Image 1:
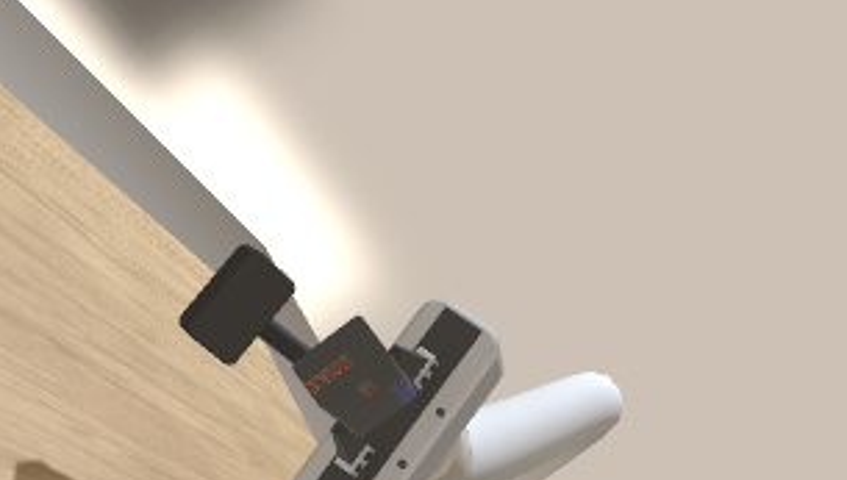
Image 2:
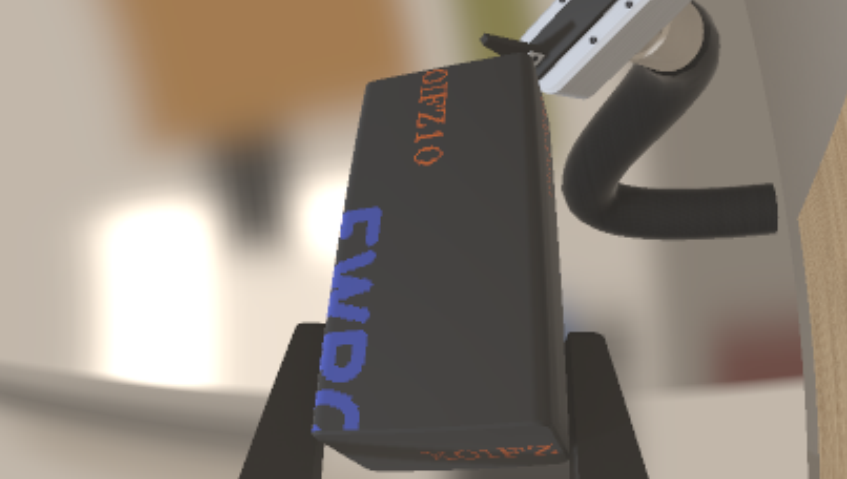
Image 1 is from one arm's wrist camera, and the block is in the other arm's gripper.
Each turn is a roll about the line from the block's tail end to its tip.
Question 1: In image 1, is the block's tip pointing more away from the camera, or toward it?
toward

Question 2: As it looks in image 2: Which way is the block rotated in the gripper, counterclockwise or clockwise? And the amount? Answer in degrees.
counterclockwise, 17.5°

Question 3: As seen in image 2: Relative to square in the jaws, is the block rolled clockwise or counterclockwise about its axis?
counterclockwise
